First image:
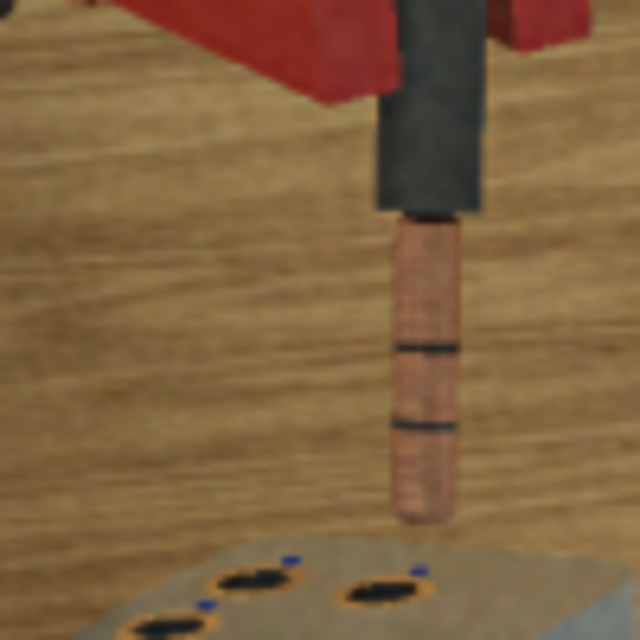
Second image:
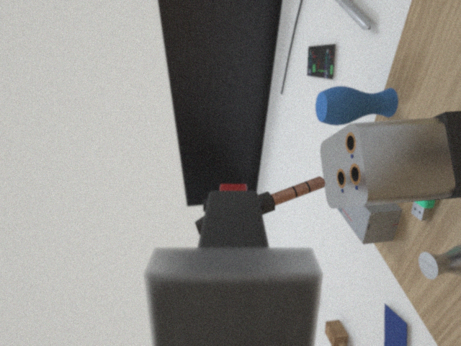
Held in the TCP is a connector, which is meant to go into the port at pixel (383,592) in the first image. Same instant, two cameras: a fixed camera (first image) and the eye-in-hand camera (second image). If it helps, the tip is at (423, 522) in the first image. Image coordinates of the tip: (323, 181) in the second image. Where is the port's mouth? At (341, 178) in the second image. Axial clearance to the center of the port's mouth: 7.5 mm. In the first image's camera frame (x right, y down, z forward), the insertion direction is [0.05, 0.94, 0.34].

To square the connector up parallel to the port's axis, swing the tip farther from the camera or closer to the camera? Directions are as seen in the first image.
farther
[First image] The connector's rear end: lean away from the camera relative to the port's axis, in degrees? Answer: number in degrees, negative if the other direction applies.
13
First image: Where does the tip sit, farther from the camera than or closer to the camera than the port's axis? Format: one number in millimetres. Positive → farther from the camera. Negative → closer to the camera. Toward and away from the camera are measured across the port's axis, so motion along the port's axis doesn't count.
-2.8
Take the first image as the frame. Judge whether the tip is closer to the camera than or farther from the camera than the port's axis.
closer
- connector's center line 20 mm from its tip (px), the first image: (427, 316)
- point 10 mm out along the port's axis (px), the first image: (371, 495)
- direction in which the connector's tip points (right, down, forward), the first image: [-0.04, 0.99, 0.10]
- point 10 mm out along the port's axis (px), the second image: (322, 179)
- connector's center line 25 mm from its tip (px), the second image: (279, 197)
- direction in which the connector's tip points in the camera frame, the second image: [0.93, -0.33, 0.15]
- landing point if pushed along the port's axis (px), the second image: (336, 180)
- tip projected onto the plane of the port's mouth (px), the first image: (431, 596)
